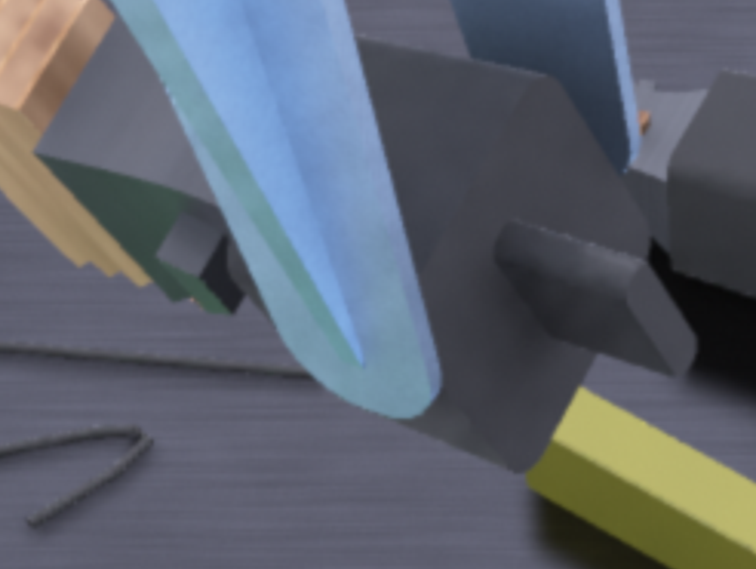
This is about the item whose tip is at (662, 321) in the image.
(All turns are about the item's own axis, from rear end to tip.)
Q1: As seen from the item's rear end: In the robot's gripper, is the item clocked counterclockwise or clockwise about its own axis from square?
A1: clockwise
